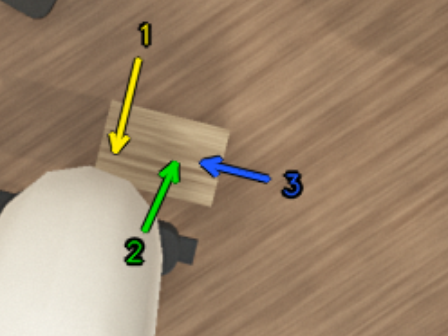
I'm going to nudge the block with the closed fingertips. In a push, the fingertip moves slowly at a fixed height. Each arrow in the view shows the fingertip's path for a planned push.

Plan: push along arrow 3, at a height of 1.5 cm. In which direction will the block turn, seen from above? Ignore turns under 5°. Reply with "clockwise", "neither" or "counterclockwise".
neither
